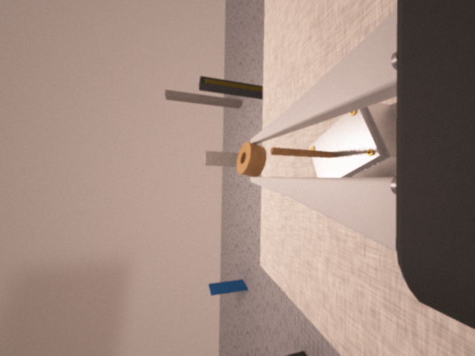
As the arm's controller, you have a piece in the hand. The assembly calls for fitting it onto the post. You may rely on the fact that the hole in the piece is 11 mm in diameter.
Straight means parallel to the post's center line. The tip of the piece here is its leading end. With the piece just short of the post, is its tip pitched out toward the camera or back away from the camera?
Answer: Back away from the camera
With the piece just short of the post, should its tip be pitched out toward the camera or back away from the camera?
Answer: Out toward the camera
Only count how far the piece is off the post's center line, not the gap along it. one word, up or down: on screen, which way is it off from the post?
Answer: down
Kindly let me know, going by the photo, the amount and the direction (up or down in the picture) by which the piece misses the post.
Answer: Down, 10.7 mm
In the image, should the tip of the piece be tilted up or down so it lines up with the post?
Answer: up
